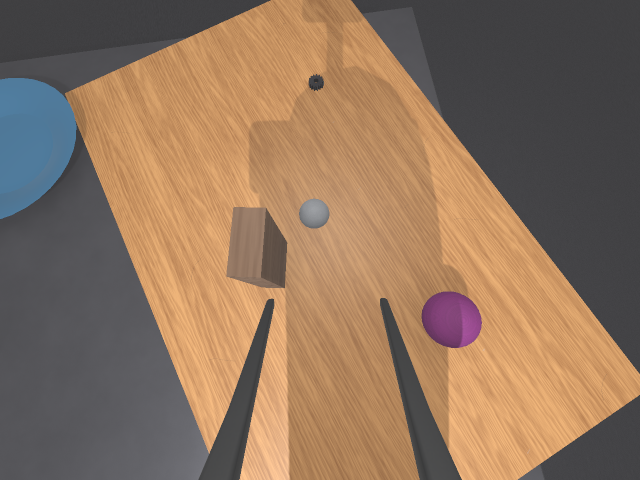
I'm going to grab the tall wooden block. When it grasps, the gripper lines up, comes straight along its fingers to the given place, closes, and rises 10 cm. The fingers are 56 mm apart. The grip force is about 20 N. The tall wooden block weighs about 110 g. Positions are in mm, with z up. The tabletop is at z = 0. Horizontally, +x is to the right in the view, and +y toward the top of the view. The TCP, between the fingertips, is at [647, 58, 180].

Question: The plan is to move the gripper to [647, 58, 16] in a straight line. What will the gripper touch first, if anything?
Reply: Nothing
